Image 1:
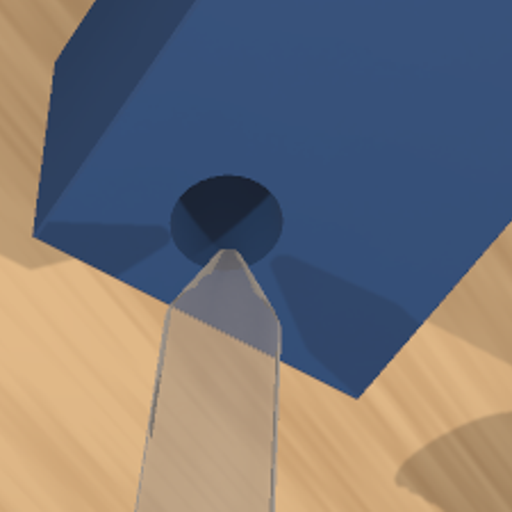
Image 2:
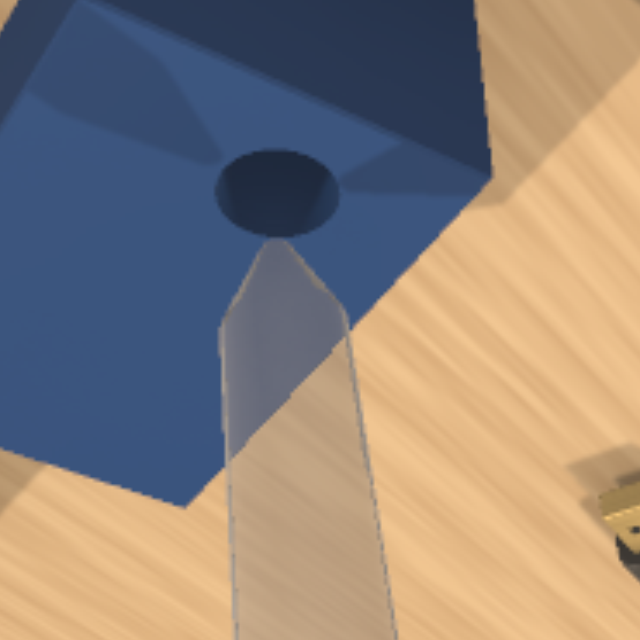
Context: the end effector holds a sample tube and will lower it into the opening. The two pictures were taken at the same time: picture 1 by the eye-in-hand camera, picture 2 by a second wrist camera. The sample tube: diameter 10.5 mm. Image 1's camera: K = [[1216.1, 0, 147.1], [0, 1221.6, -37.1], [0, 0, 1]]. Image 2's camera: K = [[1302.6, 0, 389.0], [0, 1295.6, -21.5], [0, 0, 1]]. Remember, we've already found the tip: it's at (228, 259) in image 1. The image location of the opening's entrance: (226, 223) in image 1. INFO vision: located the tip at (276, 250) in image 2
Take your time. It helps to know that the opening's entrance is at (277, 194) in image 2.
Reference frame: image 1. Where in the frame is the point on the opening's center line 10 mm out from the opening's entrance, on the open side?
(234, 286)
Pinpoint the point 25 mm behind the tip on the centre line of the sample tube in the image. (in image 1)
(208, 472)
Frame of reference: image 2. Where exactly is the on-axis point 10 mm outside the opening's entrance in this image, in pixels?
(270, 278)
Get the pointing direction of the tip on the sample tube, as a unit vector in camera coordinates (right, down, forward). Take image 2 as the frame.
[-0.14, -0.52, 0.84]
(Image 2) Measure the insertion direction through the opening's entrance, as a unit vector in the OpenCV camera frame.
[-0.01, -0.59, 0.81]
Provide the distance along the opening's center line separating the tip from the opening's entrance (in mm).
6 mm
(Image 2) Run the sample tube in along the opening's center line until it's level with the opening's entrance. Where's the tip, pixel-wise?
(280, 197)
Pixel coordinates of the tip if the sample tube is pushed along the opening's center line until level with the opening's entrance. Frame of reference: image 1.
(224, 220)
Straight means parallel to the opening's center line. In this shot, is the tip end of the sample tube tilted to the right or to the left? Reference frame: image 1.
It's tilted to the right.
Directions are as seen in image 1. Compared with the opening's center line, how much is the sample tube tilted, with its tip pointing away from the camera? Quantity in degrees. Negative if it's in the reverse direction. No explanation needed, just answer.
-3
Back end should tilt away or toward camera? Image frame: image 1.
toward
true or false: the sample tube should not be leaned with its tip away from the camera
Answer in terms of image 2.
true
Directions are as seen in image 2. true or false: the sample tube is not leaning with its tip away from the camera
false
